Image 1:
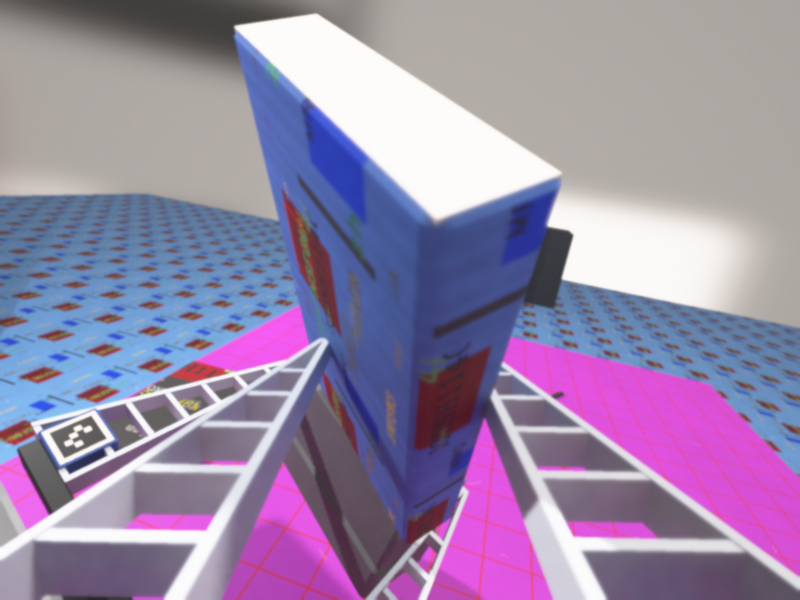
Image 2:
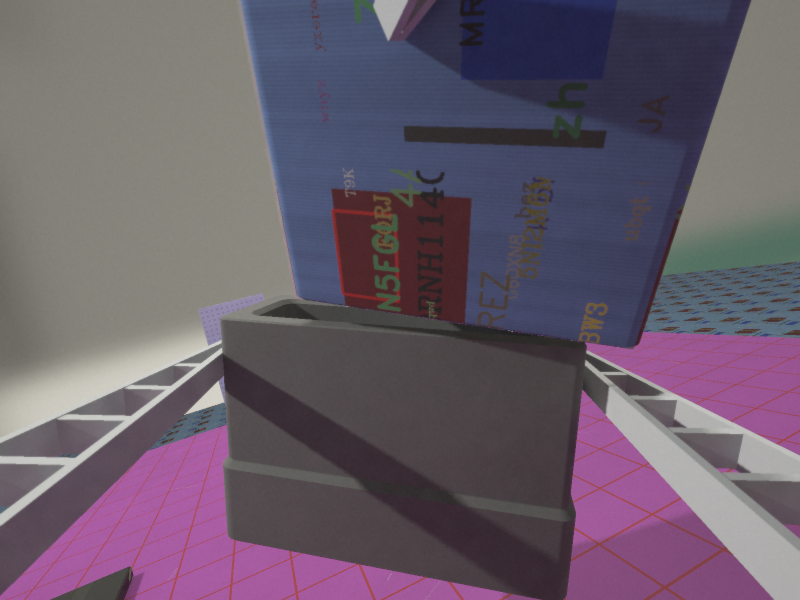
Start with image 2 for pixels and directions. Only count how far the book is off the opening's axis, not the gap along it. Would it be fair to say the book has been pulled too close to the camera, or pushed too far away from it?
pulled
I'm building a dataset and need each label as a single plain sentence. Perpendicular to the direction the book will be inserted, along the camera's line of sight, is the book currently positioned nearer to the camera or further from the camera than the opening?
It is positioned nearer to the camera.
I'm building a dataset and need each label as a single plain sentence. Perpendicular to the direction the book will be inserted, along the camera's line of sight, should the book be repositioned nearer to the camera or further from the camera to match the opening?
It should be repositioned further from the camera.
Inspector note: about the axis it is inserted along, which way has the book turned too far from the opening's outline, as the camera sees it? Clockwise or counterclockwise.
clockwise
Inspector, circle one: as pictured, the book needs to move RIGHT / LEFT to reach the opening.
Left
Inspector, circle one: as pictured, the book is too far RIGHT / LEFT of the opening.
Right
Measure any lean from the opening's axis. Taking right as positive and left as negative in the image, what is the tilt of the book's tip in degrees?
2°
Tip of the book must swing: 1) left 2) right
1
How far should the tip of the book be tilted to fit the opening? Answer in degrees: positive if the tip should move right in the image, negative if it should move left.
-2°
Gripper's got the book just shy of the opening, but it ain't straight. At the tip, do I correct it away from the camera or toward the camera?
Toward
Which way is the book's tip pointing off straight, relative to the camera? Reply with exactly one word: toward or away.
away
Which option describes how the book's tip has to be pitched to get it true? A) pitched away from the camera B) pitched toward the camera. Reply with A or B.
B
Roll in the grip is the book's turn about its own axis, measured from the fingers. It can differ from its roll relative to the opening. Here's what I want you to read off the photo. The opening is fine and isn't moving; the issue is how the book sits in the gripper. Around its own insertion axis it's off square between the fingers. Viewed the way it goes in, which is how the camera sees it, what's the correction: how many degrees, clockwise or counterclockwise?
31 degrees clockwise
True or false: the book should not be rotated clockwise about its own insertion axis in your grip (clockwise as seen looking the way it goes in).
False
